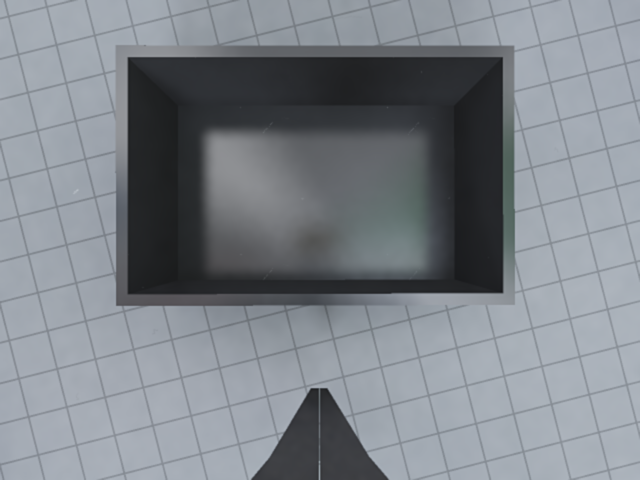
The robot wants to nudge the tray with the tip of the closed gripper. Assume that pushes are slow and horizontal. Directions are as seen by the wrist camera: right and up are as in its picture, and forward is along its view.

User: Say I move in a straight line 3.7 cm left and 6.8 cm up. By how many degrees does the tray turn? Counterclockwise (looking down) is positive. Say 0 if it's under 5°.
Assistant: -20

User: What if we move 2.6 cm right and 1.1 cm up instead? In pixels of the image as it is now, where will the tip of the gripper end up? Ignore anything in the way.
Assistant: (380, 371)
